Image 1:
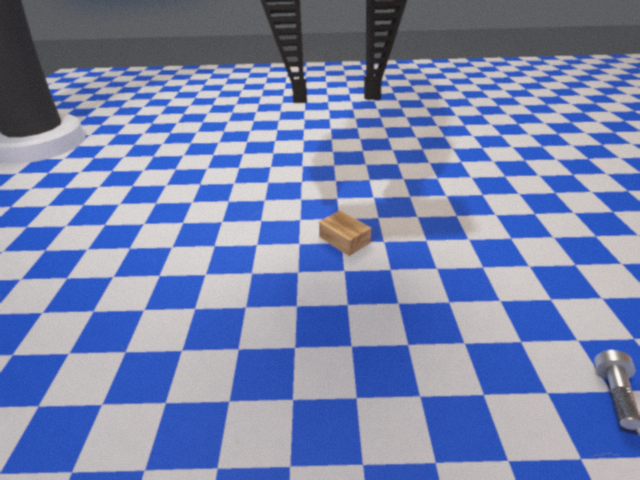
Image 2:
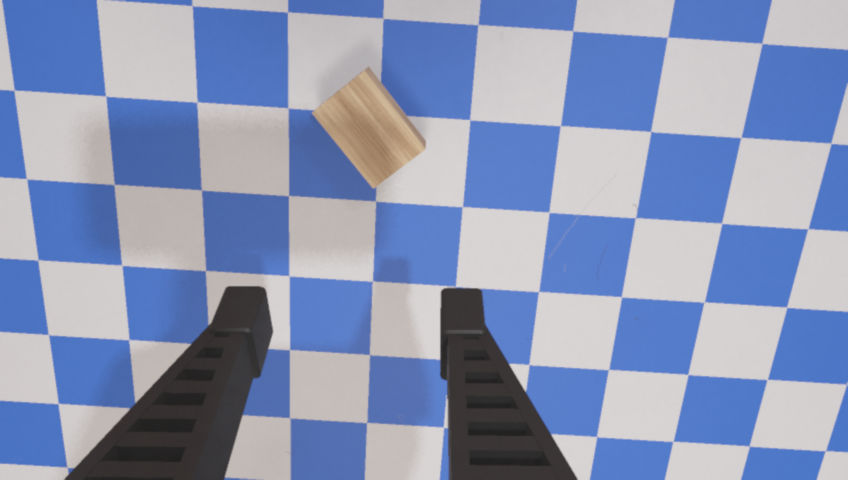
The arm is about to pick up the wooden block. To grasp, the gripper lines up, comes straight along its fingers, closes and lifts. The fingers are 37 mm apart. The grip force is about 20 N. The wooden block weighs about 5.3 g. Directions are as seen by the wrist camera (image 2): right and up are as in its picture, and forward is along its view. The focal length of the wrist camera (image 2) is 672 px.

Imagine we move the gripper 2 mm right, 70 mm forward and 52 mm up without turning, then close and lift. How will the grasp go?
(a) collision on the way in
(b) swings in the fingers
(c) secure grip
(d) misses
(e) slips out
a

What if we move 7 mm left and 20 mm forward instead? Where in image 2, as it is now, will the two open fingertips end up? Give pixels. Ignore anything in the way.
(261, 301) and (410, 303)

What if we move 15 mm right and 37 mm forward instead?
(355, 295) and (491, 297)
